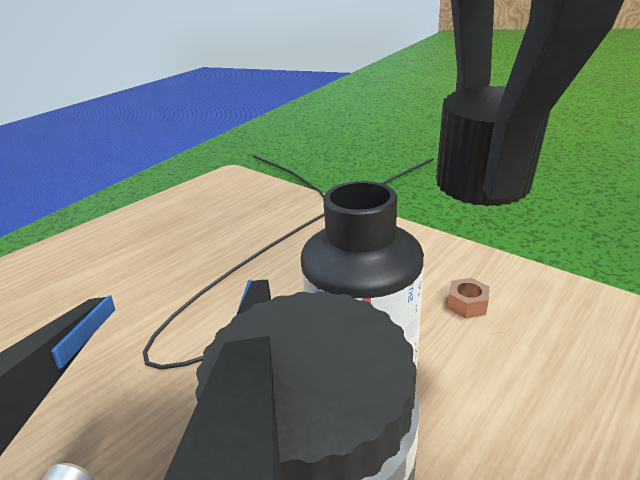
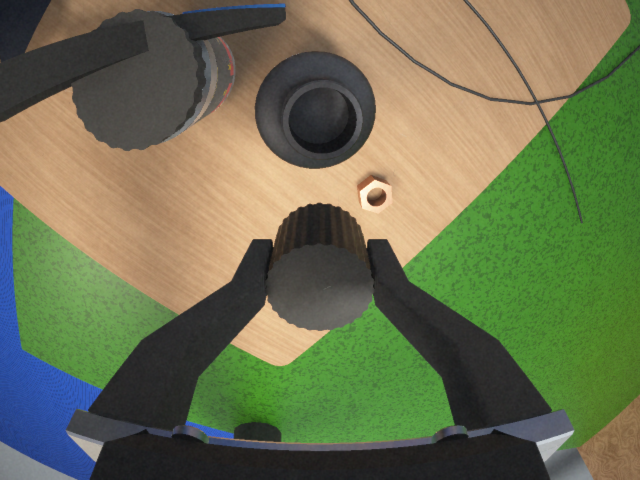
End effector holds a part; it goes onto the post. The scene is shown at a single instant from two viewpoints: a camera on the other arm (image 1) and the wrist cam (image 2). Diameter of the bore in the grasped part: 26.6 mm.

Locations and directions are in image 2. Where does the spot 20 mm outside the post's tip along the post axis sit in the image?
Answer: [331, 133]

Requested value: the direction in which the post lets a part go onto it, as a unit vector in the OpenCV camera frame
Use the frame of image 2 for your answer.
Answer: [-0.10, -0.49, 0.87]

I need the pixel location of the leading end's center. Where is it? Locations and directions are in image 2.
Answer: [319, 243]

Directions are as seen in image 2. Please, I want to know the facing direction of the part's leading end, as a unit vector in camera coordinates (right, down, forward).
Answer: [0.00, -0.48, 0.88]

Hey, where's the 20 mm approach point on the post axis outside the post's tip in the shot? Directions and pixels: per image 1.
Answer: [358, 139]

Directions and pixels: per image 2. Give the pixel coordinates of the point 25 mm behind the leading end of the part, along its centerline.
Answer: [319, 287]

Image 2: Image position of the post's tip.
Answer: [323, 121]

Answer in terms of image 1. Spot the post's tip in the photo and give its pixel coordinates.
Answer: [359, 195]

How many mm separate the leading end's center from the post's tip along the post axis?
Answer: 2.9 mm

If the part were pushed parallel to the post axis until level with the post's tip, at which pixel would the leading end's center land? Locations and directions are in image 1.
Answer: [481, 189]

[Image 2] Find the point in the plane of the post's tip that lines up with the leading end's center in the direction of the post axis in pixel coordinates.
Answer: [319, 239]

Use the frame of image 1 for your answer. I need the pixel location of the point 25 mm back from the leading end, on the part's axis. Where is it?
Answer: [494, 109]

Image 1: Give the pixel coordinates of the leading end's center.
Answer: [482, 181]

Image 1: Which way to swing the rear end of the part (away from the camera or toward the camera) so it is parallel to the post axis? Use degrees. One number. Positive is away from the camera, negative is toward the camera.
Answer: 6

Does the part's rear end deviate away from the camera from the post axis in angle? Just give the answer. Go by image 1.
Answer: no
